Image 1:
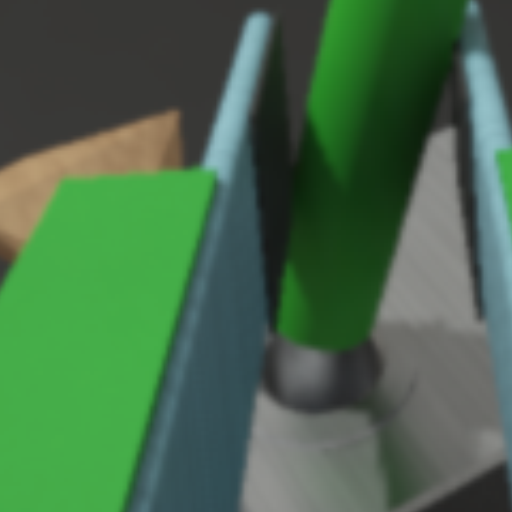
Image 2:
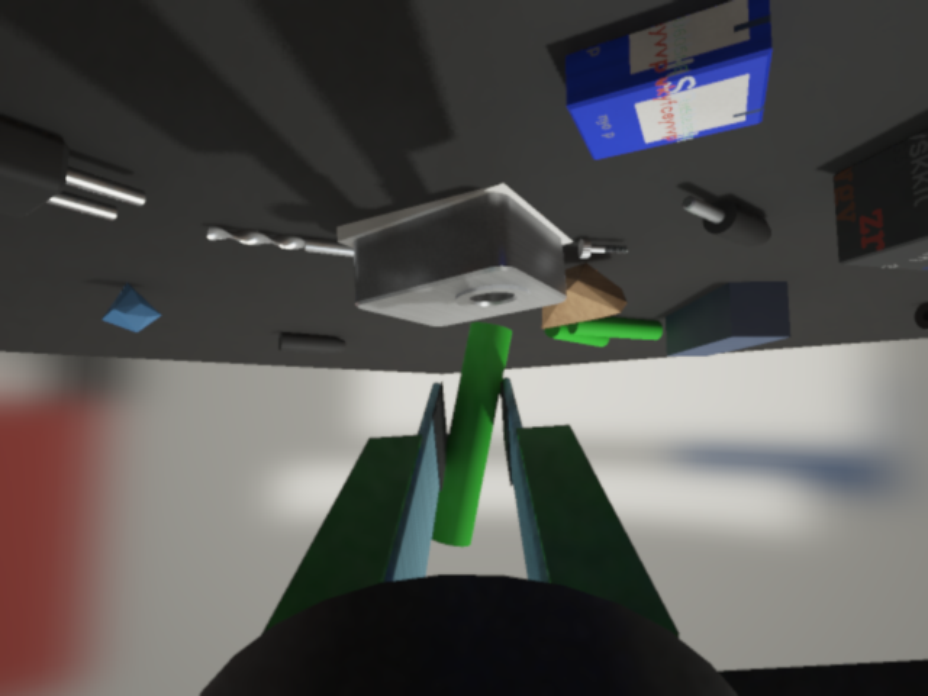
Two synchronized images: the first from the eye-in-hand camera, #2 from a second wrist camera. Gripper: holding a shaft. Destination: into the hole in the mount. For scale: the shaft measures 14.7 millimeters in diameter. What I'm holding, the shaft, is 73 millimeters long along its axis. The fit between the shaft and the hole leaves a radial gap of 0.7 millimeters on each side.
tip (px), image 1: (321, 305)
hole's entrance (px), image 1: (319, 358)
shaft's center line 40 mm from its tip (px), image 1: (383, 67)
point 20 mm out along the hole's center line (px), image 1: (304, 252)
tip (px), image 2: (491, 327)
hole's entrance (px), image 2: (492, 299)
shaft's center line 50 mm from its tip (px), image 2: (462, 470)
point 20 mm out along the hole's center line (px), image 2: (496, 355)
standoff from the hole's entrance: 10 mm
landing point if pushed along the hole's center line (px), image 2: (489, 299)
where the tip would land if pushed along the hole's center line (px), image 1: (328, 358)
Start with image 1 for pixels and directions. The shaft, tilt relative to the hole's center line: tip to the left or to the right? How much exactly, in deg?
left, 15.1°
